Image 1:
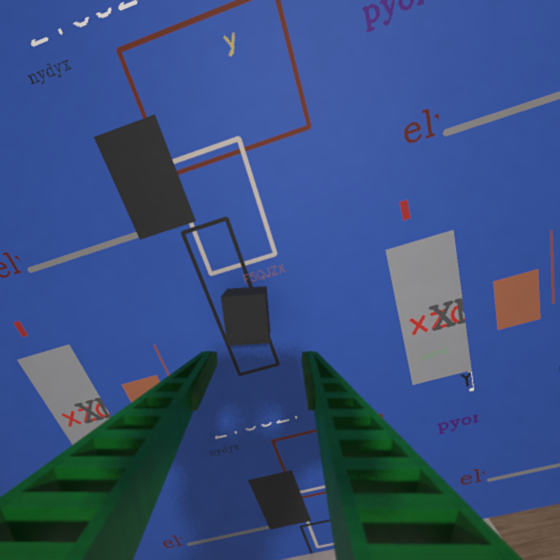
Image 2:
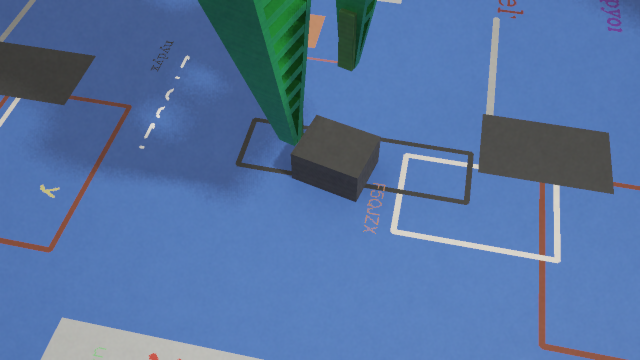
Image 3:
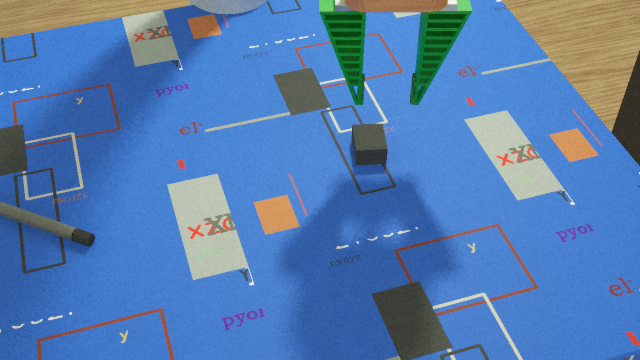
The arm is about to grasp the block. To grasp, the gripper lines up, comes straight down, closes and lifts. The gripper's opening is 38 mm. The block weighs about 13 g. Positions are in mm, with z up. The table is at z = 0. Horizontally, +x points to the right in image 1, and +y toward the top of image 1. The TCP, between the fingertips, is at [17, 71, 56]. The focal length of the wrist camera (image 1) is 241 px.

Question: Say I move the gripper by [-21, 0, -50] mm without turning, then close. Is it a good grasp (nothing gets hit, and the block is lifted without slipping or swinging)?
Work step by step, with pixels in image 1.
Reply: Open fingertips: [205, 314] and [263, 314]
Their height above the table: 6 mm
Way in: a finger hits the block at [265, 316].
Answer: No.

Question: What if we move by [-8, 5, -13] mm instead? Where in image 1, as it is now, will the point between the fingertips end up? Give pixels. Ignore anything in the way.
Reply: [246, 334]

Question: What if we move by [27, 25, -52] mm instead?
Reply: [308, 276]

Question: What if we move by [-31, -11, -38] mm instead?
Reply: [214, 338]

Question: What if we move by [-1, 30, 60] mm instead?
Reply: [223, 397]

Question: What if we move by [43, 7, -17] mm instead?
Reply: [345, 327]

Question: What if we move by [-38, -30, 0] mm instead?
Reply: [182, 411]

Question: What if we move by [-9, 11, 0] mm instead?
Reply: [239, 334]

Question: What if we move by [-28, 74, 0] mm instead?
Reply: [182, 183]
